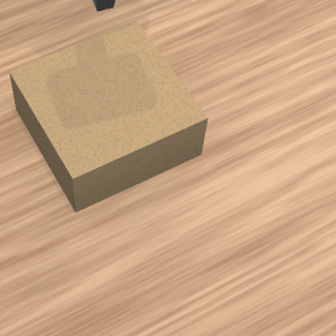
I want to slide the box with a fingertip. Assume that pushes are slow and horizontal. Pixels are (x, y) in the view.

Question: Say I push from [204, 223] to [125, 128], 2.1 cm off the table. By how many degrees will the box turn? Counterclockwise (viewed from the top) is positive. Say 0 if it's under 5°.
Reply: 0
